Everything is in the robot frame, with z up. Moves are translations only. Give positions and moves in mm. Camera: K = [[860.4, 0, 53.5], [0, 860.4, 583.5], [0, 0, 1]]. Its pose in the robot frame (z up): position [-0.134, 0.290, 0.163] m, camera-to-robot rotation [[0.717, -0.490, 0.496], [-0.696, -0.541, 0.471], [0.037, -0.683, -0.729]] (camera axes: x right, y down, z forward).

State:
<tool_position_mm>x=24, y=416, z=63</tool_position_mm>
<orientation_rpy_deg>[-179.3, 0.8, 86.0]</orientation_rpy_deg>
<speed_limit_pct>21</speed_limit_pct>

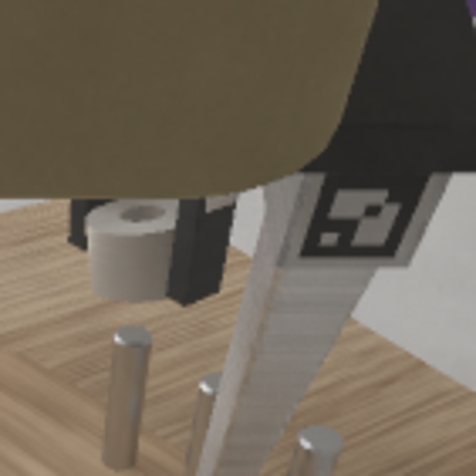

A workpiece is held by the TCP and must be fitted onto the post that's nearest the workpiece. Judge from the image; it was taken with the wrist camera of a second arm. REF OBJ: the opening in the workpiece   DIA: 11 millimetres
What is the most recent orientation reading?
[-179.3, 0.8, 86.0]

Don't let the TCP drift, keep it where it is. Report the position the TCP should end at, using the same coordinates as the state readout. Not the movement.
x=24, y=416, z=63
